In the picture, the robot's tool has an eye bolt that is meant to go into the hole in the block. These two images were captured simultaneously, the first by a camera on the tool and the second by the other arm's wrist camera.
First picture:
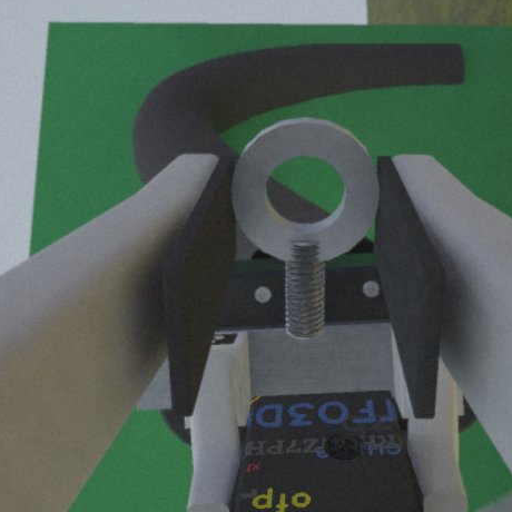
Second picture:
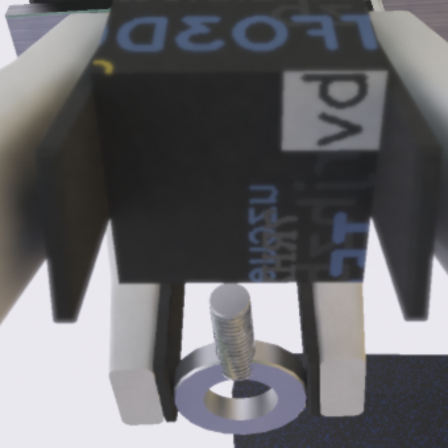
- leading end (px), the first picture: (304, 330)
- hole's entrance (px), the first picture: (344, 445)
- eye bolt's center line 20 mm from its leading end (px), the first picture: (305, 207)
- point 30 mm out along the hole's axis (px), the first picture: (336, 270)
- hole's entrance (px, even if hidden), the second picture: (268, 186)
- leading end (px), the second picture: (229, 299)
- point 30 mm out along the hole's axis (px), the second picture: (266, 342)
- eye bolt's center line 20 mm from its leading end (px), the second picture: (239, 380)
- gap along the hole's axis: 21 mm
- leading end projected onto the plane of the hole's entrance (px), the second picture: (226, 187)
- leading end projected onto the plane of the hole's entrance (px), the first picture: (312, 446)
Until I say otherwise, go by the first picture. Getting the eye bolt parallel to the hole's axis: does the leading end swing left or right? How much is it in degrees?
3.4° right
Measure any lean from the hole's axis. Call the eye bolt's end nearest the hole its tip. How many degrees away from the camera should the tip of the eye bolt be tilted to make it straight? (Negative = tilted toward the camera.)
-3.7°
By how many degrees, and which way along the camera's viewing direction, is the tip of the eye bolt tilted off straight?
3.7° away from the camera
